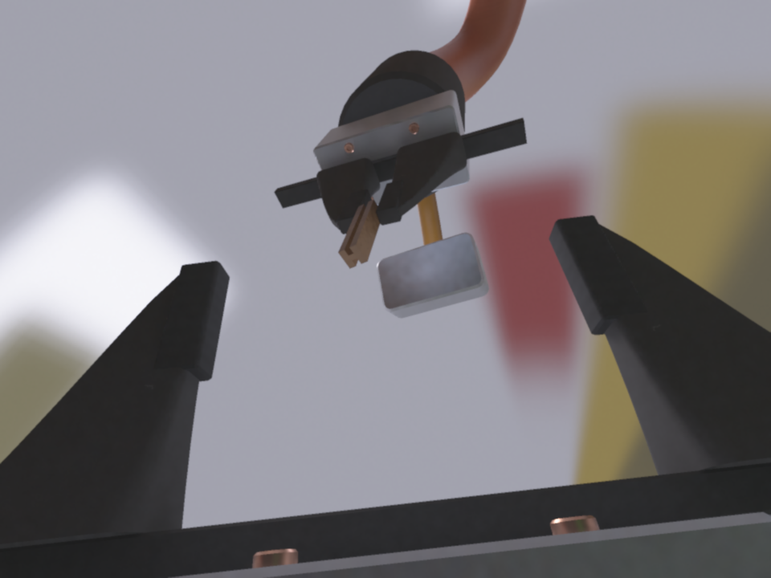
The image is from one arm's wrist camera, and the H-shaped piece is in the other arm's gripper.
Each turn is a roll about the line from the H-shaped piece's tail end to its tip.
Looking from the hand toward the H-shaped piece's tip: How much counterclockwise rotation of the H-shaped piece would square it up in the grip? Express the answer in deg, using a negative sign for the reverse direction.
11

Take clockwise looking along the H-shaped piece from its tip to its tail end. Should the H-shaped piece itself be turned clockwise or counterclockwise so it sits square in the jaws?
clockwise

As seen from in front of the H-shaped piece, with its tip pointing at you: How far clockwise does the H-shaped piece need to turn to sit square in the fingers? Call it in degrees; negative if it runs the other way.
11
